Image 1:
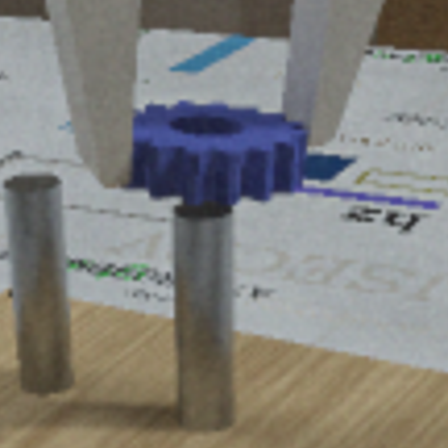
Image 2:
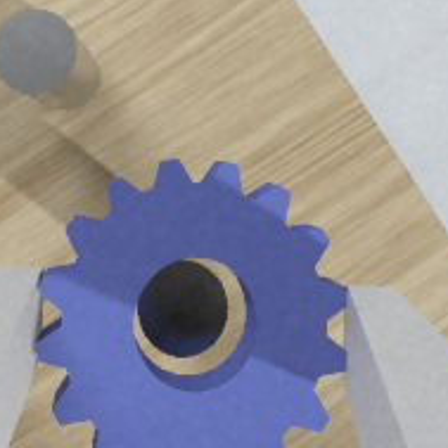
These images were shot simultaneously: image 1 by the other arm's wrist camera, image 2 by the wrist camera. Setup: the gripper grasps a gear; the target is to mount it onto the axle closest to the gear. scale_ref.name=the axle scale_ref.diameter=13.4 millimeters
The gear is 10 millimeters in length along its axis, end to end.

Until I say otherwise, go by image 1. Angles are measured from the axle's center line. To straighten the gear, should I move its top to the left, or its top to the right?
Top to the left
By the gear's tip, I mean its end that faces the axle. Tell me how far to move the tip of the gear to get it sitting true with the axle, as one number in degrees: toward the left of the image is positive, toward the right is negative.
-4°
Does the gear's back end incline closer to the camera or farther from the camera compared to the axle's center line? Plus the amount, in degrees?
2 degrees farther
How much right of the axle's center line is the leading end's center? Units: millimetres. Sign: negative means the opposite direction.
0
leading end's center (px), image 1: (204, 176)
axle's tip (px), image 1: (202, 209)
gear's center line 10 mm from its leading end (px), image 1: (207, 127)
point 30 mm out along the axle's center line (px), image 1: (200, 63)
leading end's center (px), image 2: (188, 311)
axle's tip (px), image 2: (182, 308)
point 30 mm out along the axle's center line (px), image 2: (183, 343)
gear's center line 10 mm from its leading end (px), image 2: (195, 323)
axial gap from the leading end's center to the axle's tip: 7 mm
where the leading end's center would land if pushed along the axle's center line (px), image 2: (188, 305)
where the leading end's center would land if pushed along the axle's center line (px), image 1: (205, 208)
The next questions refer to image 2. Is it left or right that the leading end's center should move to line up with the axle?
left
